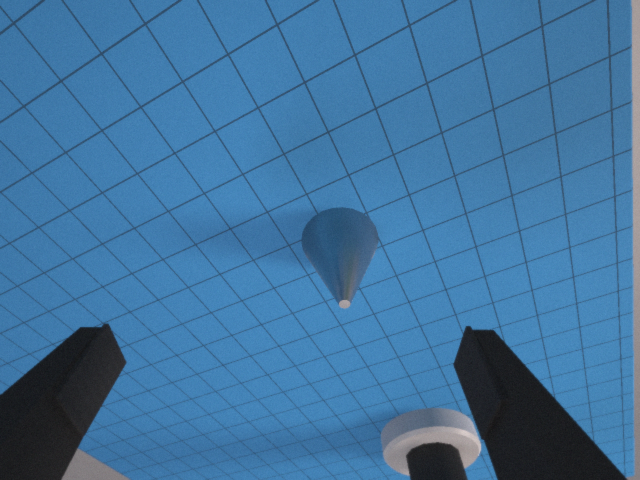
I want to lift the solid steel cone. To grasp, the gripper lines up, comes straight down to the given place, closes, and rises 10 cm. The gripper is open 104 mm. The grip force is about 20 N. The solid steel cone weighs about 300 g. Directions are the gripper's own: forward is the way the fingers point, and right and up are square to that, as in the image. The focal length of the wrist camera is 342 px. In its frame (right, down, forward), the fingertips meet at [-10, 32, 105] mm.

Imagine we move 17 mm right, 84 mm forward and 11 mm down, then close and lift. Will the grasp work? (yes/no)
no

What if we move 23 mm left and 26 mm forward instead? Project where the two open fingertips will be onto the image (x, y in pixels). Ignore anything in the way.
[90, 288] and [371, 289]

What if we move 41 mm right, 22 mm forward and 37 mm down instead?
[269, 361] and [519, 363]

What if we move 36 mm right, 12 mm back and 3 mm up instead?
[226, 372] and [609, 375]

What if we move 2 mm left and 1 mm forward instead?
[114, 340] and [450, 342]
